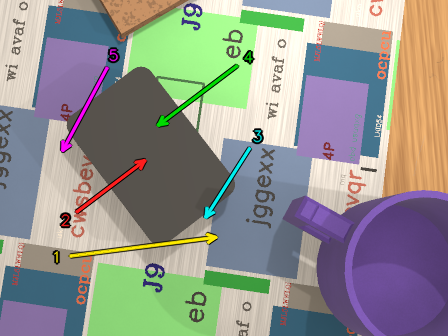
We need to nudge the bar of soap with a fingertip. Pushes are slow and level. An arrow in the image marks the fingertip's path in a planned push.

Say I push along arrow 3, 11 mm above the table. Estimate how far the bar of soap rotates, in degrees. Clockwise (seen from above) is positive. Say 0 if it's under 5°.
31
